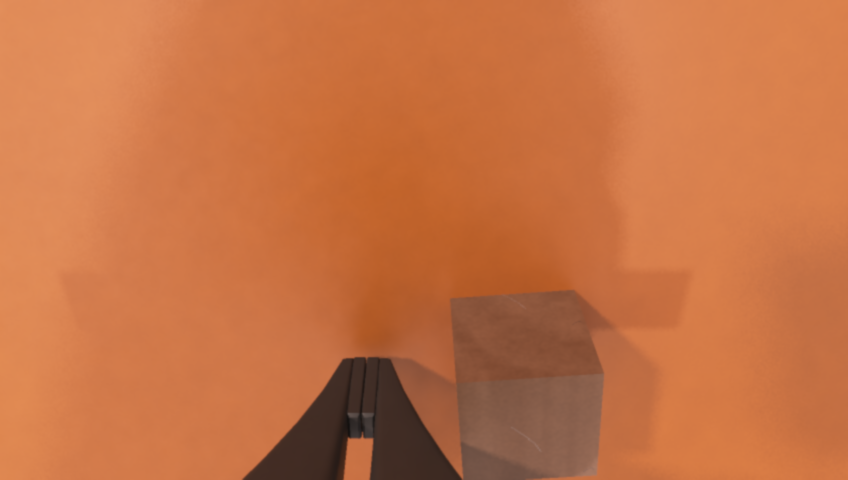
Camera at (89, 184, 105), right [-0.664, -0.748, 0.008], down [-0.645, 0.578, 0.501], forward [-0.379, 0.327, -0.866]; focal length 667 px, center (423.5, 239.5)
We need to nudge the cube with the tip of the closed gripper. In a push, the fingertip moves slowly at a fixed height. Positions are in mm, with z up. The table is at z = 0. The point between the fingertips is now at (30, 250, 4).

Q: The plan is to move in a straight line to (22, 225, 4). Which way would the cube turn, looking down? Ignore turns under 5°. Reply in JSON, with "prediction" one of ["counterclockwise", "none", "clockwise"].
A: {"prediction": "clockwise"}
